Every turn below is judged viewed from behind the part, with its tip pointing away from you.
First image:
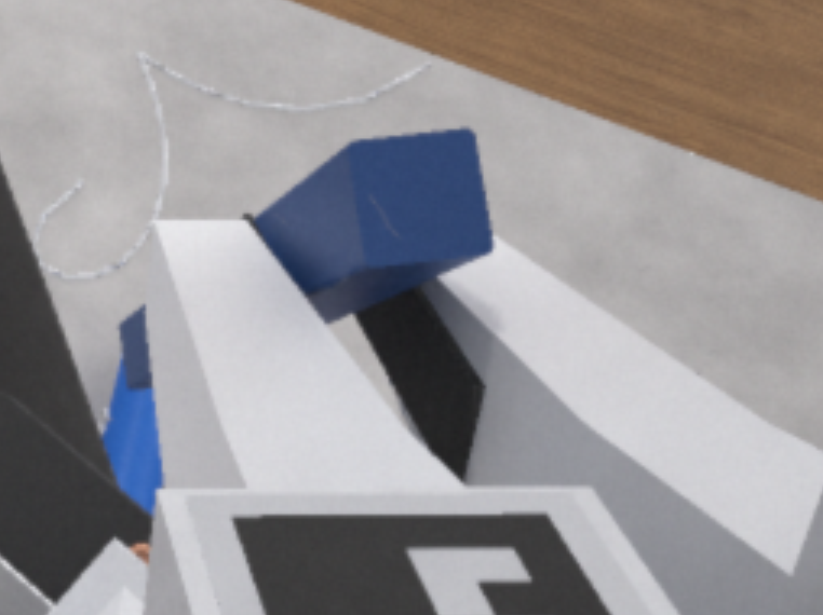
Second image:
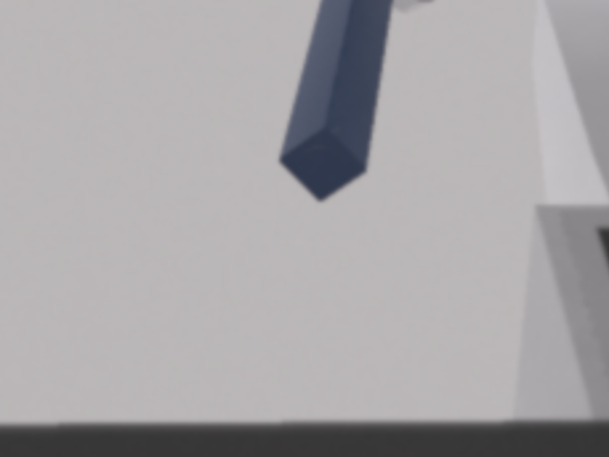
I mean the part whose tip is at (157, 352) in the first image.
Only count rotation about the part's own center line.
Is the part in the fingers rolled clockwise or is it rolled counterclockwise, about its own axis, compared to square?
counterclockwise
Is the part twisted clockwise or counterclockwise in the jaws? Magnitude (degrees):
counterclockwise, 6°
